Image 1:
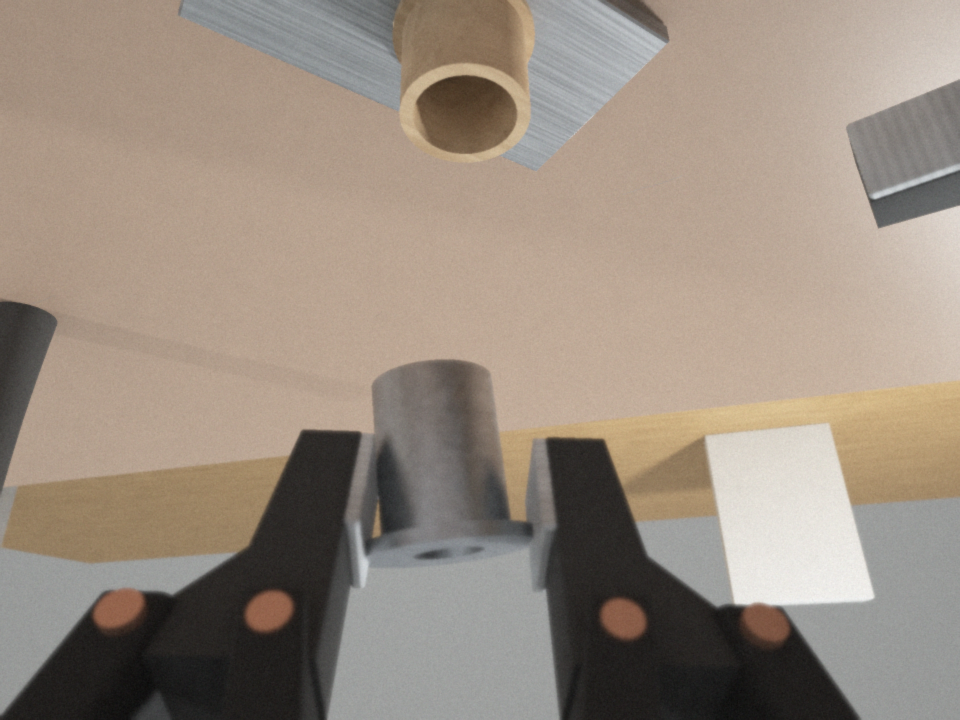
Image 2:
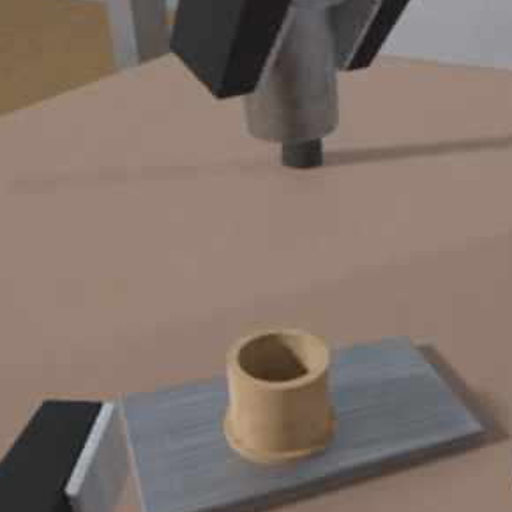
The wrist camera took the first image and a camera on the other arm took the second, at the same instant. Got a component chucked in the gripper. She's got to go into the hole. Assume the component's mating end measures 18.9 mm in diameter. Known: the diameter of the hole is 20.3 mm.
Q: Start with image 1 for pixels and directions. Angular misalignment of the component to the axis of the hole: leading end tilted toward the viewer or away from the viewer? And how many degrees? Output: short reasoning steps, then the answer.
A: Leading end at (432, 384)
20 mm back along its center line: (444, 511)
If it were straight, that would be at (431, 511)
The difference has a component of 0.9 px away from the viewer
At about 1.54 px/mm, that's 0.9 / 1.54 = 0.6 mm
Its back end leans asin(0.6 / 20) = 2° that way, so its leading end points toward the viewer
Final answer: toward, 2 deg
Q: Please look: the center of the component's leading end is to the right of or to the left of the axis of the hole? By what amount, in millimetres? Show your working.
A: Leading end at (432, 384), hole at (465, 117)
Gap along the axis ≈ 56.6 mm
Pushed straight in, it lands at (434, 115)
Its miss has a component of 31.3 px to the left
Scale that way ≈ 5.16 px/mm
Offset = 31.3 / 5.16 = 6.1 mm
Final answer: left, 6.1 mm
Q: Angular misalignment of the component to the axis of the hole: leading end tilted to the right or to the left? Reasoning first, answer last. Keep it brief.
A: Leading end at (432, 384)
20 mm back along its center line: (444, 511)
If it were straight, that would be at (431, 511)
The difference has a component of 13.6 px to the right
At about 6.9 px/mm, that's 13.6 / 6.9 = 2.0 mm
Its back end leans asin(2.0 / 20) = 6° that way, so its leading end points to the left
Final answer: left
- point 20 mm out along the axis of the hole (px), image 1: (466, 199)
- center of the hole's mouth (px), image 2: (278, 356)
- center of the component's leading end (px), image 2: (293, 124)
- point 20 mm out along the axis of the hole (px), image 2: (276, 287)
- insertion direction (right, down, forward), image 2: [-0.04, 0.82, 0.58]
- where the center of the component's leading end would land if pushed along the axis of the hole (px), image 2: (295, 346)
